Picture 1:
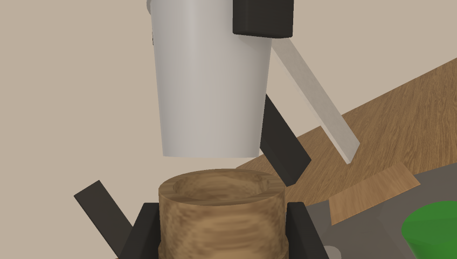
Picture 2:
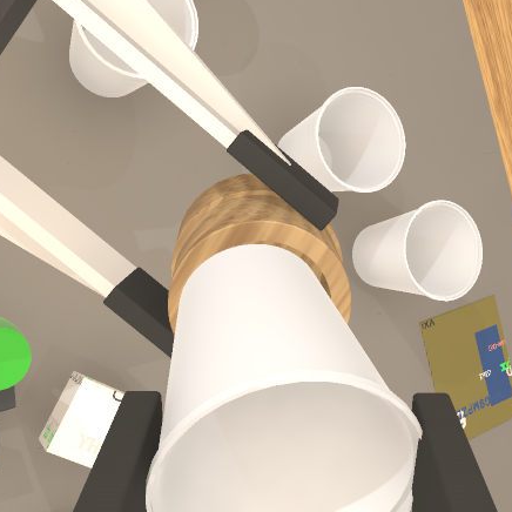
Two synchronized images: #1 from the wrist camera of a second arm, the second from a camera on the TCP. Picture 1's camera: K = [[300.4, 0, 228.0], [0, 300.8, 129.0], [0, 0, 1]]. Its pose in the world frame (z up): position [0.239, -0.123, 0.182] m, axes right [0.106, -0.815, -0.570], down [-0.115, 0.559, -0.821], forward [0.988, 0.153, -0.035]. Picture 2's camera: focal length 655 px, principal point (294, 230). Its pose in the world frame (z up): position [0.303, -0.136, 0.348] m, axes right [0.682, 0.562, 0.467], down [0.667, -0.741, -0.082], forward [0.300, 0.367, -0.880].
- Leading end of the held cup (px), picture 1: (211, 156)
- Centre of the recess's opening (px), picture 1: (221, 183)
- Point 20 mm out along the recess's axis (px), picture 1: (220, 141)
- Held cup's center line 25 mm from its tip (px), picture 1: (212, 99)
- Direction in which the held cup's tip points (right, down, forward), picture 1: [-0.01, 1.00, -0.06]
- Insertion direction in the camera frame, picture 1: [0.03, 0.99, 0.11]
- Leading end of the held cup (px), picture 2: (251, 306)
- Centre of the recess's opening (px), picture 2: (260, 307)
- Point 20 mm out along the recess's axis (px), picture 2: (262, 338)
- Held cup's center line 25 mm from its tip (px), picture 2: (263, 360)
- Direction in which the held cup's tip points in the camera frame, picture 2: [-0.18, -0.46, 0.87]
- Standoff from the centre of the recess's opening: 14.7 mm
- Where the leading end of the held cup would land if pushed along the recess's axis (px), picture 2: (250, 285)
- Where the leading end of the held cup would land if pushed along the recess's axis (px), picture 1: (212, 188)

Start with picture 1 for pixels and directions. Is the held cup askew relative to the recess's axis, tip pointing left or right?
Left

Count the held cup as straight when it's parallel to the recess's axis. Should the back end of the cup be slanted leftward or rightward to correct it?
It should be slanted leftward.

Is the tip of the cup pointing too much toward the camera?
Yes

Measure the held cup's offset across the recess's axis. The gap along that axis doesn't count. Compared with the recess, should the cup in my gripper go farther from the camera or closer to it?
It should go farther from the camera.

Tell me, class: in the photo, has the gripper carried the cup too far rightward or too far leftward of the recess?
It has carried it too far leftward.

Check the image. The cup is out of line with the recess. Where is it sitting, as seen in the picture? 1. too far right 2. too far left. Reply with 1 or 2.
2

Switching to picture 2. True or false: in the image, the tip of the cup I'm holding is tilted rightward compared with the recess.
False
